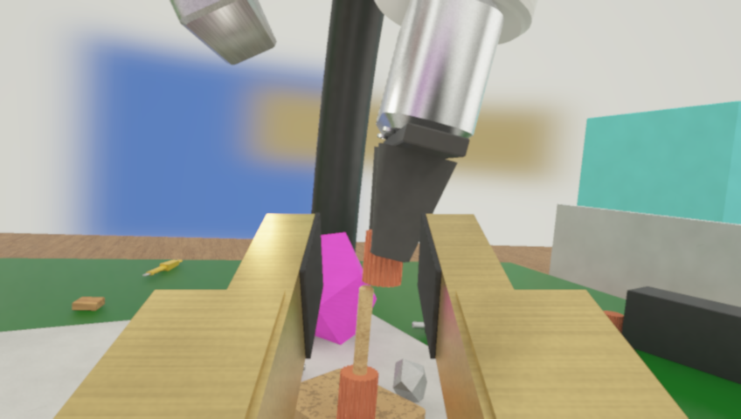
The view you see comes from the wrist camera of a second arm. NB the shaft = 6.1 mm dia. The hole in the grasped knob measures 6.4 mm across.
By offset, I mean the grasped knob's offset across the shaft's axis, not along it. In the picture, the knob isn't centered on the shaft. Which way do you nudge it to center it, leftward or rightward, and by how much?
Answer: Leftward, 6 mm
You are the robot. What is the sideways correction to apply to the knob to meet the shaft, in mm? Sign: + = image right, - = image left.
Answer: -6 mm
